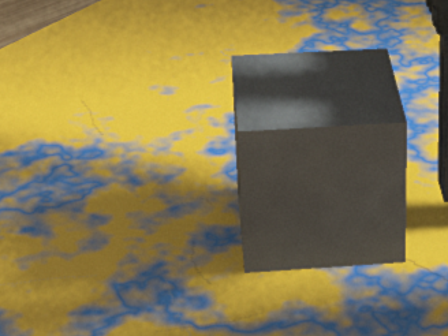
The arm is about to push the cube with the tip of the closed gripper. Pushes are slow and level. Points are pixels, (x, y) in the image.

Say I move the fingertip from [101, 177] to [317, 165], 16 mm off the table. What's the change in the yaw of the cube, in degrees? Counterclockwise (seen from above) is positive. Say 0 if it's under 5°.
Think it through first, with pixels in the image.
In the image, it goes mostly right.
The center of mass is at [317, 158]. Projected to the push's height, it's at [317, 165].
The push's line passes through the center of mass.
Pushing right, through the center of mass, slides it with almost no turn.
Answer: 0
